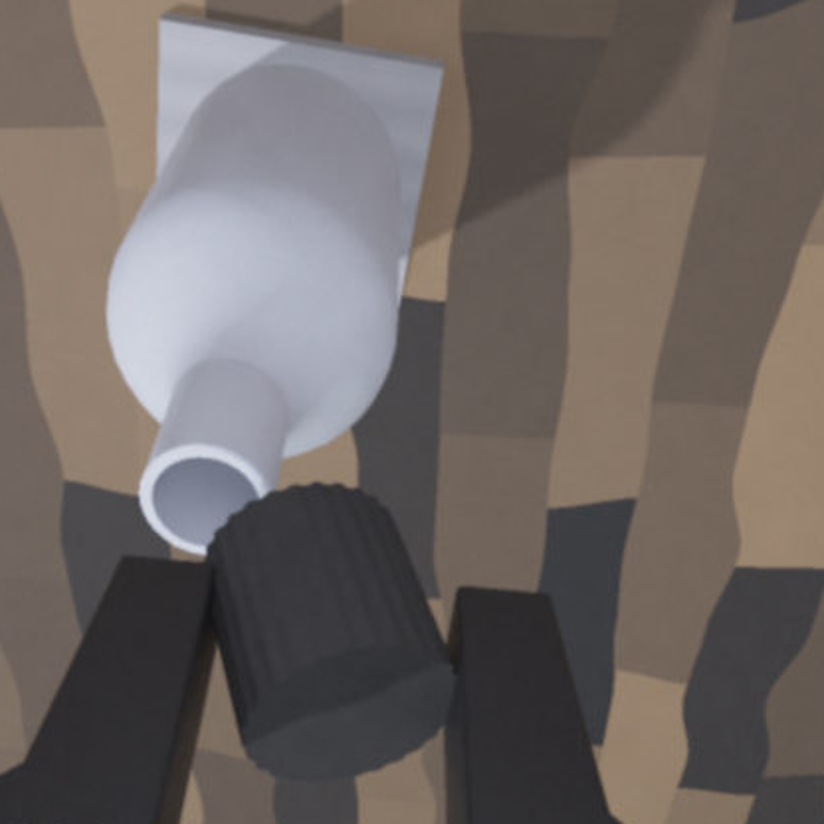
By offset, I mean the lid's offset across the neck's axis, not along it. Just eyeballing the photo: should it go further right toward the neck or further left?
It should go further left.
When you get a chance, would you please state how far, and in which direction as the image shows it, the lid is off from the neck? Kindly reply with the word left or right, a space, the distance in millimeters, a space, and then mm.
right 10 mm
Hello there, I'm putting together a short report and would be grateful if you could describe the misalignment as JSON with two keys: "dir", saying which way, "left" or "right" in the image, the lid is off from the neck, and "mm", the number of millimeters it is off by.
{"dir": "right", "mm": 10}
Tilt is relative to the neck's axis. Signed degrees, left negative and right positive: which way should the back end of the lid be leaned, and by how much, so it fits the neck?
-19°
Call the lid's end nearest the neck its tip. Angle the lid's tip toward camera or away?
away
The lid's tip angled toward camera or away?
toward
